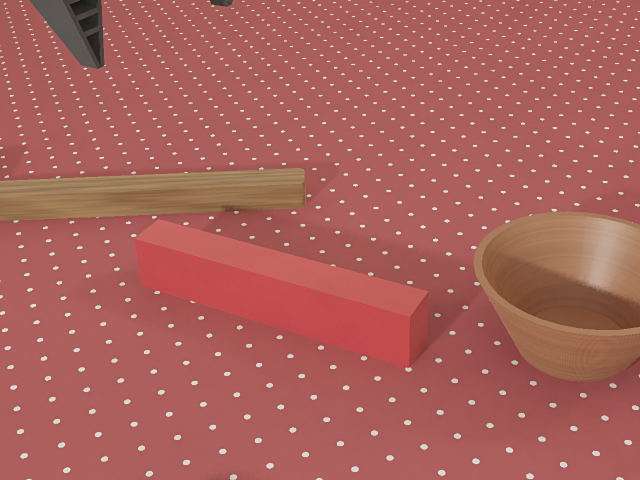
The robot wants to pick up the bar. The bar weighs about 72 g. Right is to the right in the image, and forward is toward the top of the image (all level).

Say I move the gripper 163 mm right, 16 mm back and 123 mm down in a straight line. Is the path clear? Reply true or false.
false
